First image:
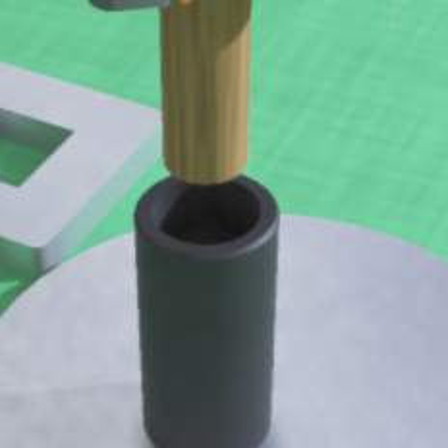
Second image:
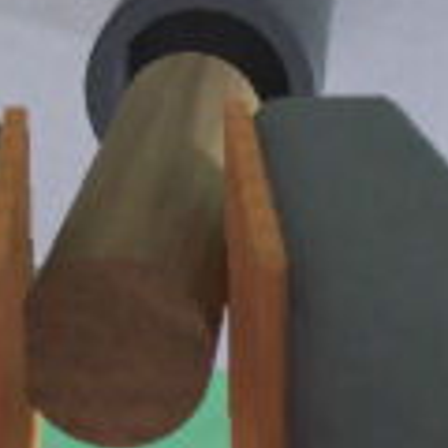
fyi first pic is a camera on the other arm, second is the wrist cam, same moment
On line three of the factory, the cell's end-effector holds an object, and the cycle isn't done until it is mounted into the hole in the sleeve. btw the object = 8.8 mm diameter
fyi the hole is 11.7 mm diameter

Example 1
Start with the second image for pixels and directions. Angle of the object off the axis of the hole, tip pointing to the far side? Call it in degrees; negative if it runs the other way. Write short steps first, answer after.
Tip at (190,122)
30 mm back along its center line: (121,328)
If it were straight, that would be at (118,331)
The difference has a component of 4.0 px to the near side
At about 20.86 px/mm, that's 4.0 / 20.86 = 0.2 mm
Its back end leans asin(0.2 / 30) = 0° that way
Answer: 0

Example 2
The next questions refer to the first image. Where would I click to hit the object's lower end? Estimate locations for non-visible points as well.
(205,158)

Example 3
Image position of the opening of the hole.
(206,210)

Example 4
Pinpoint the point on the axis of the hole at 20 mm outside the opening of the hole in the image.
(206,40)

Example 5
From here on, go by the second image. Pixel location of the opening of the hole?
(201,95)

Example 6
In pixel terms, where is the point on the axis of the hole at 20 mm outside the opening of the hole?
(163,206)

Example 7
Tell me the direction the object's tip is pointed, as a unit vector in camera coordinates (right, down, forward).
[0.12, -0.14, 0.98]

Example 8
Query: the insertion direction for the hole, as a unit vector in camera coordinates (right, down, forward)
[0.13, -0.15, 0.98]

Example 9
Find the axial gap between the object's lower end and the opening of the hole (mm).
6.4

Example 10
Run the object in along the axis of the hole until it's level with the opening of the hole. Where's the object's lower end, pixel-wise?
(201,91)

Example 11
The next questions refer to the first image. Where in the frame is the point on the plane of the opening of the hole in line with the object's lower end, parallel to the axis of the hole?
(205,208)

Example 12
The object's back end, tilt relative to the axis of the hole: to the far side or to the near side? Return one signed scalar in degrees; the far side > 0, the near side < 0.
0

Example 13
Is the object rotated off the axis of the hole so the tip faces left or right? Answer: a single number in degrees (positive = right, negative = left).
0
